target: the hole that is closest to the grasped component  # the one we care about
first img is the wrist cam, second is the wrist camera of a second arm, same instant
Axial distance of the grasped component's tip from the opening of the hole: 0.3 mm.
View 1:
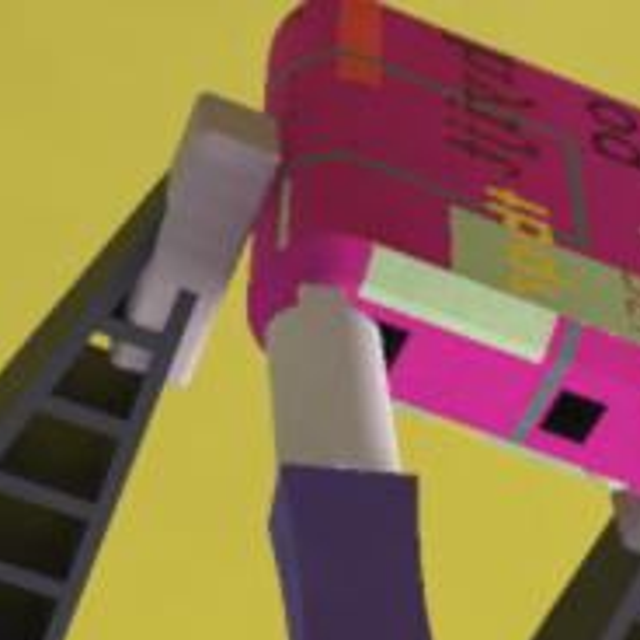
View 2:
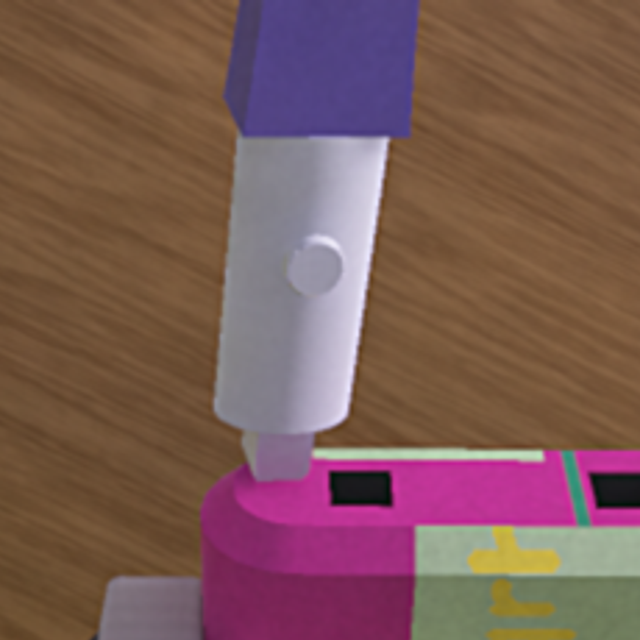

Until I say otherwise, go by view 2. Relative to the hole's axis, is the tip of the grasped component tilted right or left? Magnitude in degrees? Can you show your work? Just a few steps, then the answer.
Tip at (274, 467)
20 mm back along its center line: (306, 196)
If it were straight, that would be at (275, 196)
The difference has a component of 30.9 px right
At about 16.29 px/mm, that's 30.9 / 16.29 = 1.9 mm
Its back end leans asin(1.9 / 20) = 5° that way, so its tip points left
Final answer: Left, 5 deg
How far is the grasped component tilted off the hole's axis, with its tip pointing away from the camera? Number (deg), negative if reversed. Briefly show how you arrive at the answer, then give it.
If it were straight, the grasped component would be seen about 55° from end-on
It's seen about 56° from end-on
Its back end leans 56 - 55 = 1° farther from the camera, so its tip points closer to the camera
Final answer: -1
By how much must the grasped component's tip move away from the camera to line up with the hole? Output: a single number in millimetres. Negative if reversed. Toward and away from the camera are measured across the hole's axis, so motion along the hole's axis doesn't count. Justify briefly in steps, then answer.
View 2: tip at (274, 467), hole at (360, 488)
View 1: tip at (318, 302), hole at (375, 344)
Let g be the gap along the axis, d the offset away from view 2's camera, and s the offset to the right in view 2
s ≈ -6.0 mm
In view 2 it looks 1.2 mm out along the axis: 0.82 g + 0.58 d + 0.02 s = 1.2
In view 1 it looks -3.4 mm out along the axis: 0.55 g - 0.75 d + 0.37 s = -3.4
Solving: g = 0.3 mm, d = 1.8 mm
Final answer: -1.8
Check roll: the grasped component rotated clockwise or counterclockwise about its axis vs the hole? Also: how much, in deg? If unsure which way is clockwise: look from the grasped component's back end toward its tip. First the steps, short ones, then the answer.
Across its tip, its midline runs from (252, 468) to (296, 466)
Matched to the hole, that would run from (251, 465) to (296, 469)
So it's rolled about 13° counterclockwise
Final answer: Counterclockwise, 13 deg
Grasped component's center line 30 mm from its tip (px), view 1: (347, 545)
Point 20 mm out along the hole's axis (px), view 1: (374, 494)
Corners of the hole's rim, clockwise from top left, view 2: (328, 469), (391, 470), (394, 507), (329, 506)
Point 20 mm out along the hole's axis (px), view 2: (373, 216)
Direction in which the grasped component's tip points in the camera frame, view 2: [-0.10, 0.75, 0.65]
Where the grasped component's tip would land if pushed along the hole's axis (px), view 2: (274, 471)
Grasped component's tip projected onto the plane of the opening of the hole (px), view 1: (318, 300)
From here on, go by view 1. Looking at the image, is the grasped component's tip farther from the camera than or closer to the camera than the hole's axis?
Closer
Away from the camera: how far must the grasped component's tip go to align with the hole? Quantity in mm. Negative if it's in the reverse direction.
4.1
